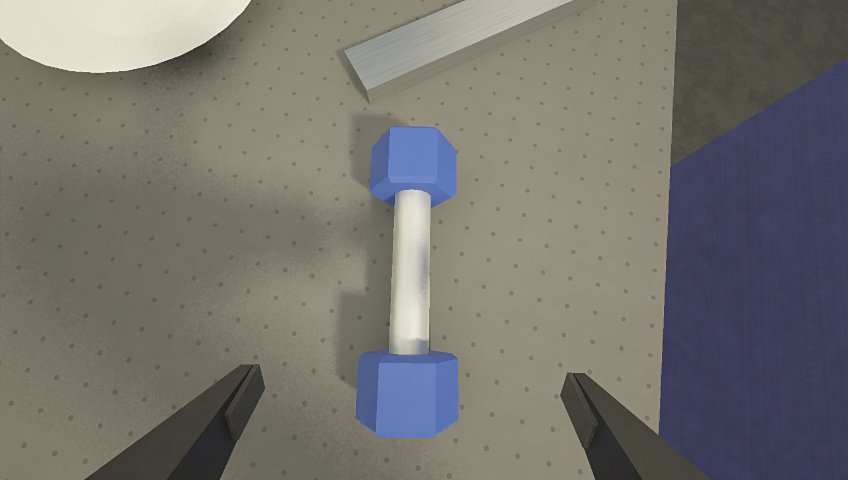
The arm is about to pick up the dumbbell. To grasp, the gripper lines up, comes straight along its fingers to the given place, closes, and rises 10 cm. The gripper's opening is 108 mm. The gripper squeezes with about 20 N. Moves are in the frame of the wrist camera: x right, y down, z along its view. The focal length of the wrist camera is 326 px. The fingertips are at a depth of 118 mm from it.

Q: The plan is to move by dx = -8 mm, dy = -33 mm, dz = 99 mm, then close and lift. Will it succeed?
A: Yes

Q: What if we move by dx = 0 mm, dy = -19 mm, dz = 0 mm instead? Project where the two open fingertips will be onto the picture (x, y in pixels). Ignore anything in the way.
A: (263, 323) and (563, 332)

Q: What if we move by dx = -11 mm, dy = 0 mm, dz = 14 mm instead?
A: (252, 360) and (521, 367)

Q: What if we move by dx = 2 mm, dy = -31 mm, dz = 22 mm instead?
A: (292, 282) and (545, 290)

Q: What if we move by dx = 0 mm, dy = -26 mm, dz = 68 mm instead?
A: (322, 280) and (512, 286)

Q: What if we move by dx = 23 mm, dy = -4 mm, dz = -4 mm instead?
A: (324, 369) and (634, 377)

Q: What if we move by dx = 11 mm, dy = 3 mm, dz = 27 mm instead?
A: (318, 356) and (562, 362)

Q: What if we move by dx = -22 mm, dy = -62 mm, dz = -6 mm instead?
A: (189, 199) and (505, 210)
